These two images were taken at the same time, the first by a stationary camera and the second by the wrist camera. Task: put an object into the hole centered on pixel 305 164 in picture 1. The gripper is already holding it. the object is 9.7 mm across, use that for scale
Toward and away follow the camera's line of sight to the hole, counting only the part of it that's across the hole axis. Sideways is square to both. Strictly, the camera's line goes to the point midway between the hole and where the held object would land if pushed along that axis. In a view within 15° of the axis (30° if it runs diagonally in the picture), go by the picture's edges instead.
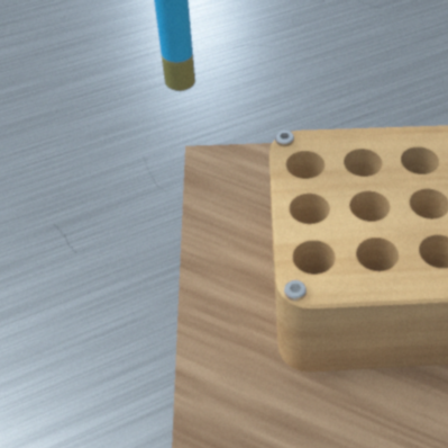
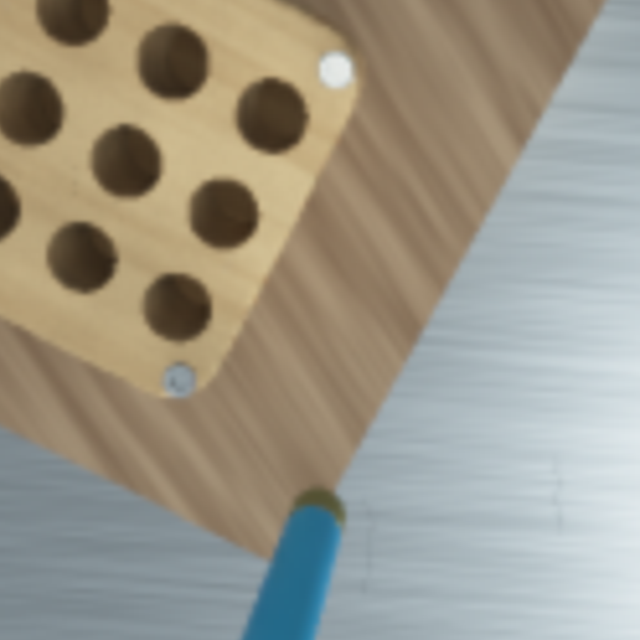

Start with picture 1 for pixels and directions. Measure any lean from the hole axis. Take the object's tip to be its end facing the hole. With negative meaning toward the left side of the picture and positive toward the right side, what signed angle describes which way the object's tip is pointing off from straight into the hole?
-2.3°

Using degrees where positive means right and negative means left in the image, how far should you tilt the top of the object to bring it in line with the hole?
-2.3°

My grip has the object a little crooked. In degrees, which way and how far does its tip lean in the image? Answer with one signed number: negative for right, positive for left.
2.3°

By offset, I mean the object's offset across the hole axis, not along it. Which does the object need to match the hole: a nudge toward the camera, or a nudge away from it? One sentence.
It needs a nudge toward the camera.

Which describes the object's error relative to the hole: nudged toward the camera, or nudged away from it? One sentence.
It's nudged away from the camera.

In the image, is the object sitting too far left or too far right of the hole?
Left

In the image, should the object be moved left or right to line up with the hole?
Right
